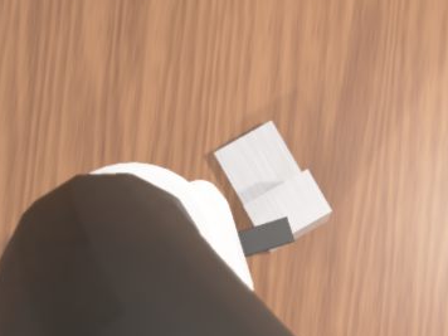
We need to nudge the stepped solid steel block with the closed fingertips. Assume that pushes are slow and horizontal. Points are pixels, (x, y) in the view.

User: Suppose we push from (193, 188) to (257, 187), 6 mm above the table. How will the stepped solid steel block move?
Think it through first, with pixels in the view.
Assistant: In the view, it goes mostly right.
The center of mass is at (281, 202).
The push's line passes above the center of mass.
Pushing right, above the center of mass, turns it clockwise.
Answer: It slides, and turns clockwise by about 25° (seen from above).
